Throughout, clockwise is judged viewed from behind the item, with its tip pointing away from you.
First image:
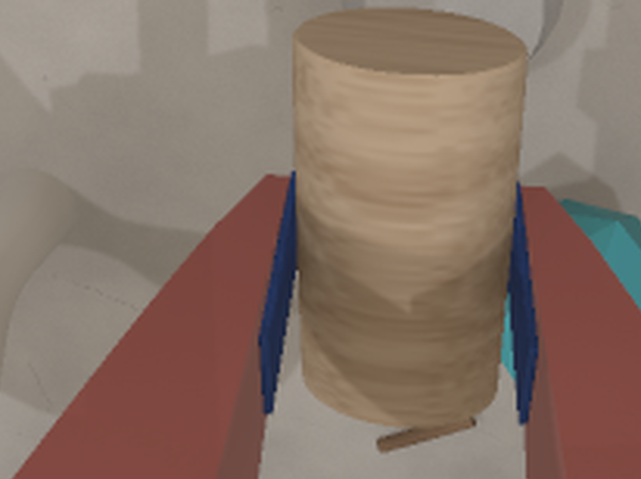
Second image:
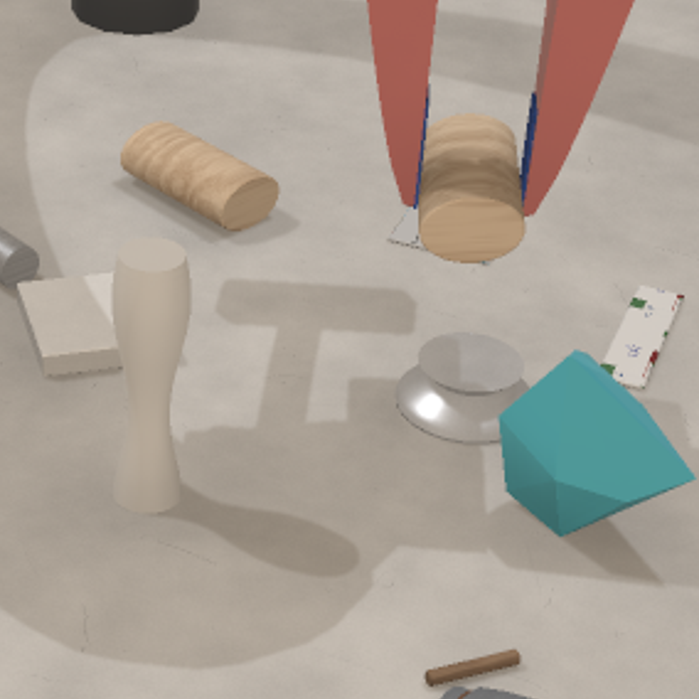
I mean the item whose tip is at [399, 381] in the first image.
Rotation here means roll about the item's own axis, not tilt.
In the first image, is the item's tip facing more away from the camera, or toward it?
away
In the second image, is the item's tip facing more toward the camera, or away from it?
toward
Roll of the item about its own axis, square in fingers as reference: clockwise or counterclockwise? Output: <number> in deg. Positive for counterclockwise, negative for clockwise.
-9
